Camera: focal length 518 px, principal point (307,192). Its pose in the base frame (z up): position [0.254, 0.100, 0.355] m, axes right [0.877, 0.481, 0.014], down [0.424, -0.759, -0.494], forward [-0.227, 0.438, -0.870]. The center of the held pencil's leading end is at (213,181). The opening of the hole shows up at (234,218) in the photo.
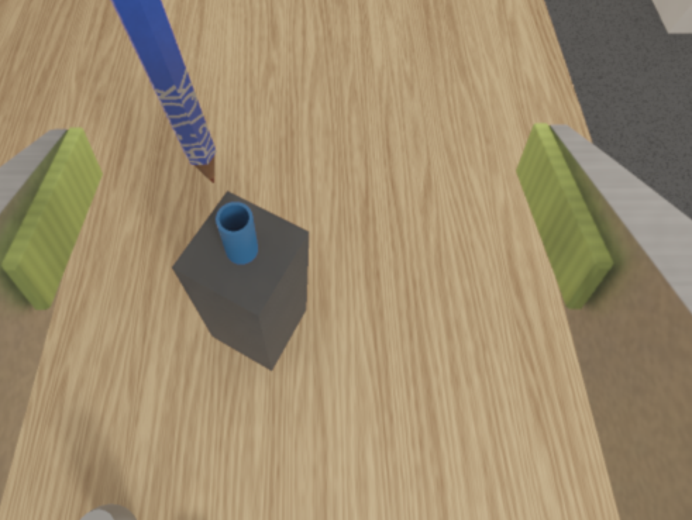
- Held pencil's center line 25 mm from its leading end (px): (198,147)
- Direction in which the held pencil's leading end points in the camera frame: [0.02, 0.42, 0.91]
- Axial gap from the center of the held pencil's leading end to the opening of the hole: 17.0 mm
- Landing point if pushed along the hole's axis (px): (219,203)
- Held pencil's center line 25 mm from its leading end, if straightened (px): (202,142)
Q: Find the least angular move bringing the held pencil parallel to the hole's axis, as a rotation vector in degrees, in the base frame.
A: [-5, 0, 0]
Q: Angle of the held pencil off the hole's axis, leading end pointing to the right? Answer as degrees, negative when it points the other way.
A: 3
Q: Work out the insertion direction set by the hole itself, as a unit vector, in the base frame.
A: [0.00, 0.00, -1.00]
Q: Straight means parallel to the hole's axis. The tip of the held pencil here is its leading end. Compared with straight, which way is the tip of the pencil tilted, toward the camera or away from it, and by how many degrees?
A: Away from the camera, 4°
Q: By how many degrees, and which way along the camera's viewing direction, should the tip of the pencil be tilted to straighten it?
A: 4° toward the camera
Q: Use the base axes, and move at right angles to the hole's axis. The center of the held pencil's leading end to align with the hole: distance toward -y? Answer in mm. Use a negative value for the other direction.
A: 2.4
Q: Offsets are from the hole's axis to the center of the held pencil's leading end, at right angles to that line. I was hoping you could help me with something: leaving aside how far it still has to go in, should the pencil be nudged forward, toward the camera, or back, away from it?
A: forward
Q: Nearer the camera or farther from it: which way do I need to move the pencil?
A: Nearer the camera.
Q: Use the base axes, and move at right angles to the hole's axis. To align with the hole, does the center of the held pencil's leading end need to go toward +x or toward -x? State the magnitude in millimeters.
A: +x, 8.6 mm
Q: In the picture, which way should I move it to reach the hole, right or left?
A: right
